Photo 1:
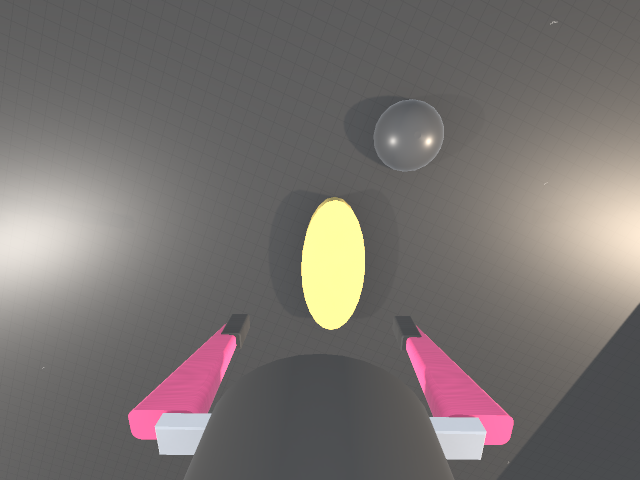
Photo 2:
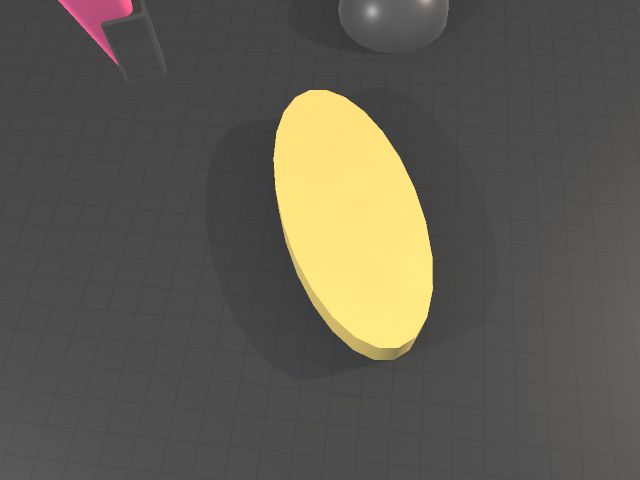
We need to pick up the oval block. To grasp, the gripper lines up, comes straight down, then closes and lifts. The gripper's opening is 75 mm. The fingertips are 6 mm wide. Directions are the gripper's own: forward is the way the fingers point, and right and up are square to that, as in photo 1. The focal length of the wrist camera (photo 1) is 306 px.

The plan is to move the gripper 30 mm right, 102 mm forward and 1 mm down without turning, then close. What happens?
A finger hits the oval block on the way in.

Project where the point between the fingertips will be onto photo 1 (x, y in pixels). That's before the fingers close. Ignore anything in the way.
(356, 259)

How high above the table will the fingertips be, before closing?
3 mm

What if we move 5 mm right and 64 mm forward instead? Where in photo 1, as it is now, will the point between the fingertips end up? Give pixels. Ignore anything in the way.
(328, 274)

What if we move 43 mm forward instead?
(321, 287)

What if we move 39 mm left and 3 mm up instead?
(246, 316)

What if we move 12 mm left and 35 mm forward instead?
(301, 291)

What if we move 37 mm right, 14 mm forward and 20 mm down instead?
(384, 339)

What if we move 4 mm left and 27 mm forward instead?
(314, 298)

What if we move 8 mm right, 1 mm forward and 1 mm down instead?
(336, 322)

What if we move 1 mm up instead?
(321, 319)
